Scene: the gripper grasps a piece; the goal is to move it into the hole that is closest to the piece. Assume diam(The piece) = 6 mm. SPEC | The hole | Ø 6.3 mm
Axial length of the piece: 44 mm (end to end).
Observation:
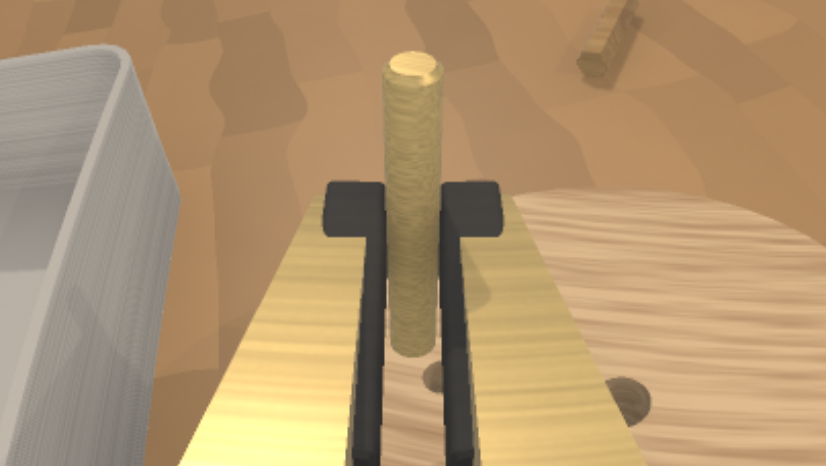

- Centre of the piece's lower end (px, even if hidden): (412, 343)
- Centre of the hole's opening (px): (443, 376)
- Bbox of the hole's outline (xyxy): [422, 359, 465, 393]
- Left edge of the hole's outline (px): (422, 380)
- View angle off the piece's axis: 37°
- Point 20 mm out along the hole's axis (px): (428, 293)
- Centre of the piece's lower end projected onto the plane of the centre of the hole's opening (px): (425, 396)
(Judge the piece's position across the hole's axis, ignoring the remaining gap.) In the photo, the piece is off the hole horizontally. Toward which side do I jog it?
The right side
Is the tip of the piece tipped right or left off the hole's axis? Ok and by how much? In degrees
Left, 7°
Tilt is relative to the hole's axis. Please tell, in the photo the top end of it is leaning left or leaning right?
right
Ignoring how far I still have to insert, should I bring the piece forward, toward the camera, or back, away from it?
I should bring it back.
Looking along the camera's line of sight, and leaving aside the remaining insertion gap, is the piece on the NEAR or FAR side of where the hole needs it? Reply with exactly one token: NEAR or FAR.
NEAR
